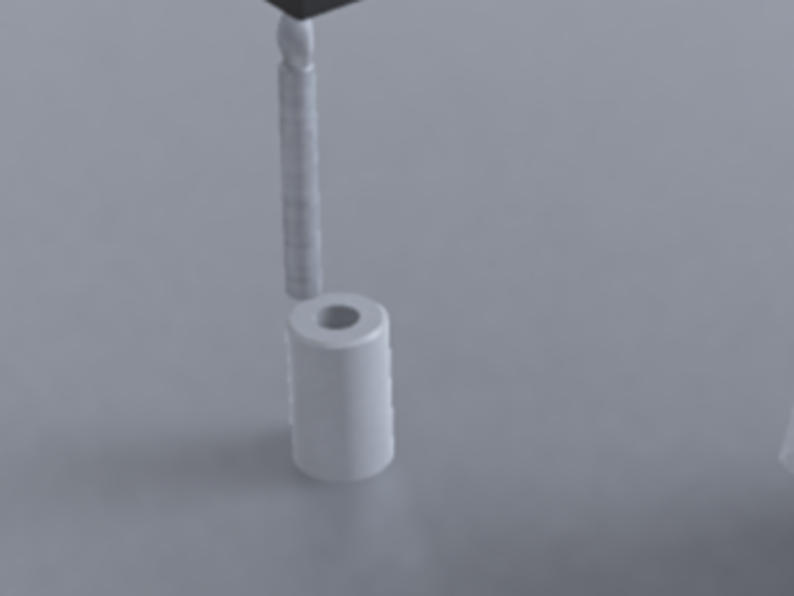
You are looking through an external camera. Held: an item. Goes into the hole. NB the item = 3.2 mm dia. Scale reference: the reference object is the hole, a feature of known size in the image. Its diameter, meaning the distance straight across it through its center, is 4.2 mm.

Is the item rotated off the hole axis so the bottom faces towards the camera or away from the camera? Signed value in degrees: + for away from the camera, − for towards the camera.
-5
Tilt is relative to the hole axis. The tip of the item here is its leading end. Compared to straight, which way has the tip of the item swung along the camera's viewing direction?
Toward the camera
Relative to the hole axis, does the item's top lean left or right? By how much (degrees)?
right, 1 degree
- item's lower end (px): (303, 293)
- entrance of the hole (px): (336, 317)
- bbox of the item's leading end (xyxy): [285, 285, 321, 301]
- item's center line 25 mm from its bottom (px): (295, 37)
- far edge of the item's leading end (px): (303, 285)
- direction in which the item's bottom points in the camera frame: [-0.05, 0.89, 0.45]
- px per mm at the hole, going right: 11.2
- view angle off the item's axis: 63 degrees
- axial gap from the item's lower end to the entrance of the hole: 2.5 mm
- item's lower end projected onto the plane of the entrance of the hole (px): (304, 317)
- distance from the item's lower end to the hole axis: 2.9 mm
